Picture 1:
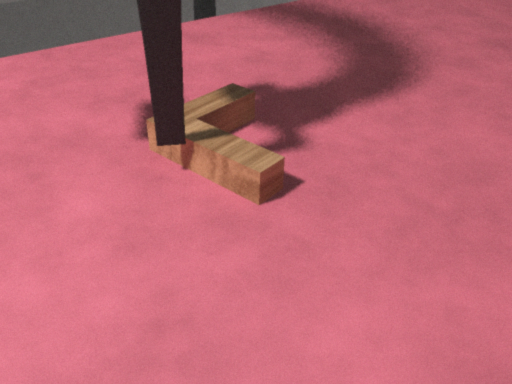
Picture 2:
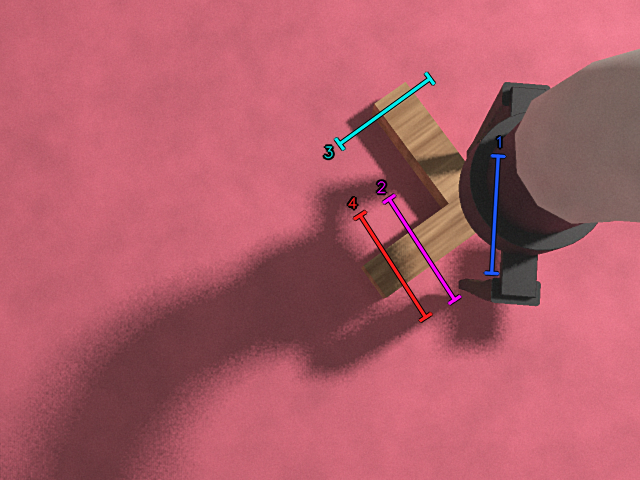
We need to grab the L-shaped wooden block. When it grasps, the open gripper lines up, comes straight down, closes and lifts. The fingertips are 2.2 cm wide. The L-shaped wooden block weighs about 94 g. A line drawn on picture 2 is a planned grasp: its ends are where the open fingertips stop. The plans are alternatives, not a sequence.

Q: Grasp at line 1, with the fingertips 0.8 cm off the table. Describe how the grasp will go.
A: A finger catches its edge, and pushes it aside.

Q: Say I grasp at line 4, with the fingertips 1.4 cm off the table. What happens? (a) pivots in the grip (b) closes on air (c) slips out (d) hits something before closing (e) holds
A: e
